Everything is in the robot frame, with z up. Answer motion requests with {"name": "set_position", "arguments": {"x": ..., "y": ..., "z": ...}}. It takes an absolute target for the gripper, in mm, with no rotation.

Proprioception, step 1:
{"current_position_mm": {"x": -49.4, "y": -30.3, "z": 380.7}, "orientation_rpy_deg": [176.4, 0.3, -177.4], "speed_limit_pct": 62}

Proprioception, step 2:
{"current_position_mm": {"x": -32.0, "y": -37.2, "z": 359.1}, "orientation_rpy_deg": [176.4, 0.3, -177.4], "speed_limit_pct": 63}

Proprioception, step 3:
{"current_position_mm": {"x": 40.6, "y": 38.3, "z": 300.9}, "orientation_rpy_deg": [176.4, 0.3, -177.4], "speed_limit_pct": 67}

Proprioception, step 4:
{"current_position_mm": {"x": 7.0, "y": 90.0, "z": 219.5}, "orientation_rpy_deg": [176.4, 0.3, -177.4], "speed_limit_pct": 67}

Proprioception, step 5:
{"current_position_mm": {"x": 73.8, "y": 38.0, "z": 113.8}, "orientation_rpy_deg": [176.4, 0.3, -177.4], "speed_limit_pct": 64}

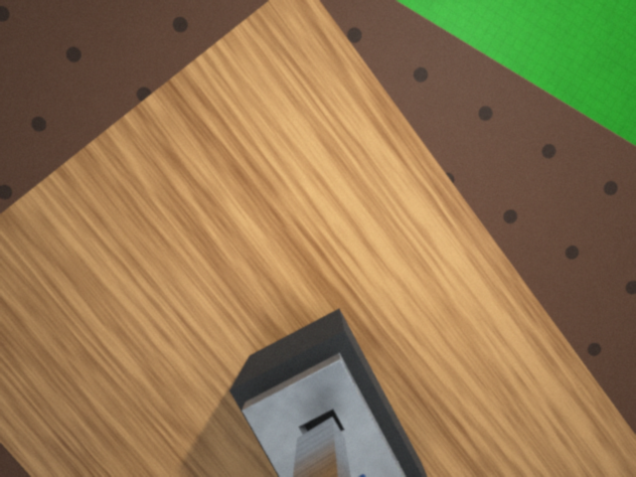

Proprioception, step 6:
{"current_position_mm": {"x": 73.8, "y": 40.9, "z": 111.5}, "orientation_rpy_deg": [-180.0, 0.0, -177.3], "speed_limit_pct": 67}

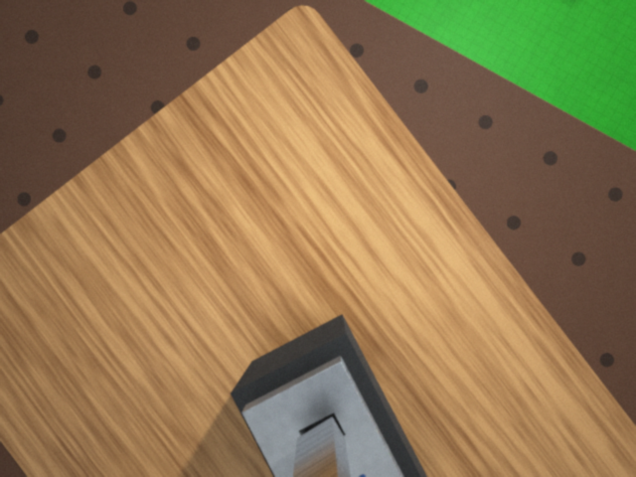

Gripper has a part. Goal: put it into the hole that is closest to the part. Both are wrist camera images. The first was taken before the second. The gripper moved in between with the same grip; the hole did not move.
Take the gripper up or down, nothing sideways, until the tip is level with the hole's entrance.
{"name": "set_position", "arguments": {"x": 73.8, "y": 40.9, "z": 103.3}}
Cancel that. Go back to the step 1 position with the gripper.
{"name": "set_position", "arguments": {"x": -49.4, "y": -30.3, "z": 380.7}}
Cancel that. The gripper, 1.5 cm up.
{"name": "set_position", "arguments": {"x": 73.8, "y": 40.9, "z": 126.5}}
